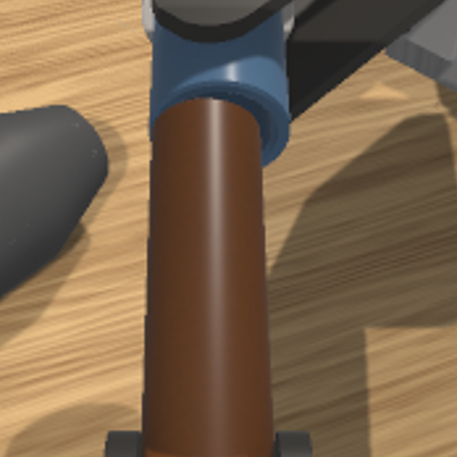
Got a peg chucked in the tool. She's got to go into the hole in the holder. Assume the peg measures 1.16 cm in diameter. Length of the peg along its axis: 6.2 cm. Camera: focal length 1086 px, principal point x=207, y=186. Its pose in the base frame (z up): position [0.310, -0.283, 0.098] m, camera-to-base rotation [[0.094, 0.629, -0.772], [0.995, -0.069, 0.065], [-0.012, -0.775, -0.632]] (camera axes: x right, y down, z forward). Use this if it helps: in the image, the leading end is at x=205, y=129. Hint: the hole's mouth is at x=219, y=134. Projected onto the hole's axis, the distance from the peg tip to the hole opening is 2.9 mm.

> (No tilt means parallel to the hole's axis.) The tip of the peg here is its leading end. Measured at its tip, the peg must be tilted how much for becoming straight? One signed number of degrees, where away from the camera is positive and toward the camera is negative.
+4°
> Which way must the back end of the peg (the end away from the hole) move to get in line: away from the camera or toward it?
Toward it
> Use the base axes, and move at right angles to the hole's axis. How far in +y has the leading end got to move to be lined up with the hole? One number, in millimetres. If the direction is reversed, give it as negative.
1.5
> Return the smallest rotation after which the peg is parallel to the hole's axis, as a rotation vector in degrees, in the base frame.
[0, -4, 0]
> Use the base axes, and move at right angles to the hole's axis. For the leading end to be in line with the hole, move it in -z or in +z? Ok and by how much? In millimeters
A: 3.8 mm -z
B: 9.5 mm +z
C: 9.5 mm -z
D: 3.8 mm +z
A
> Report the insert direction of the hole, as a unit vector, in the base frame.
[-0.98, 0.09, 0.17]
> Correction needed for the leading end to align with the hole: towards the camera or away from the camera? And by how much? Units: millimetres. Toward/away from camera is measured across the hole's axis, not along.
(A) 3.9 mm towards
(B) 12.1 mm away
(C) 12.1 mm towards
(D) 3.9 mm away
D
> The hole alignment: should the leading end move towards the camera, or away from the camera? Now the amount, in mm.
3.9 mm away
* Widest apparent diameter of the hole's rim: 106 px
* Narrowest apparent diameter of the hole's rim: 73 px
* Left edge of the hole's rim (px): x=166, y=134
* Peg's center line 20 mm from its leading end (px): x=206, y=289
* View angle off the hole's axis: 46°
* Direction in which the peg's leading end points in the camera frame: [-0.01, -0.80, 0.61]
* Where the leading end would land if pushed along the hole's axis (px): x=205, y=109
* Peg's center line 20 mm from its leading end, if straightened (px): x=206, y=282
